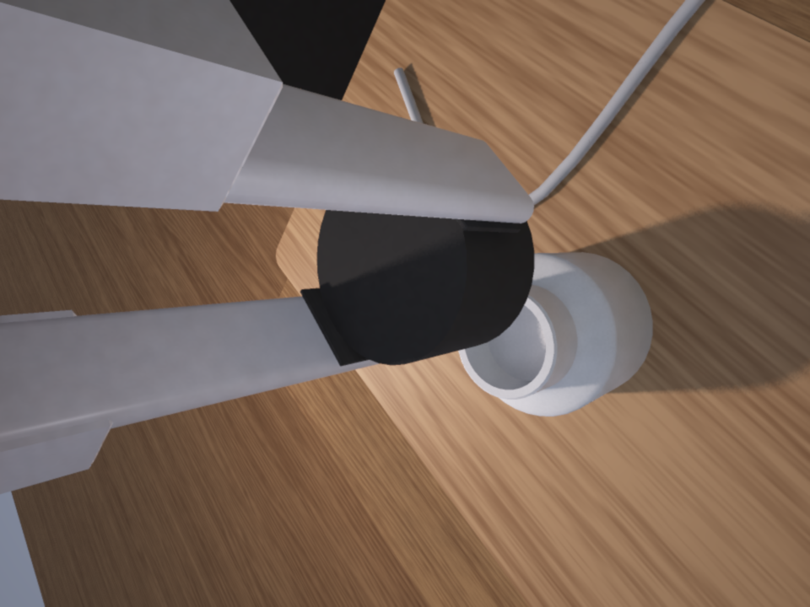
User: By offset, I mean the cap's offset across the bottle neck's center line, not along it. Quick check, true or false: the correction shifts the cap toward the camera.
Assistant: False

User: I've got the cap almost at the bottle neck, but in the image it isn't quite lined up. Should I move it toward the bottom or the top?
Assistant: bottom
